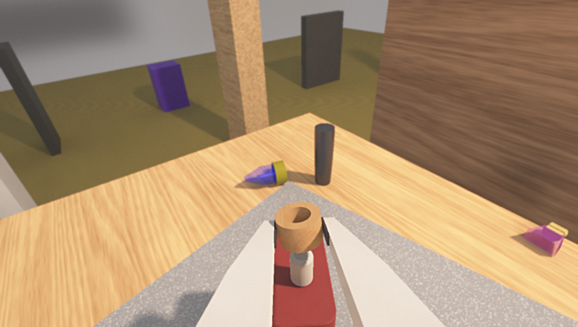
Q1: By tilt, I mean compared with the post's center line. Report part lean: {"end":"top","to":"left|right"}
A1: {"end":"top","to":"left"}
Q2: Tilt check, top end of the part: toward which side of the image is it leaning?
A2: Left
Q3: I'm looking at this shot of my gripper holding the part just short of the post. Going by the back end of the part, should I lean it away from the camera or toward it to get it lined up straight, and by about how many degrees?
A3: Toward the camera, 9°
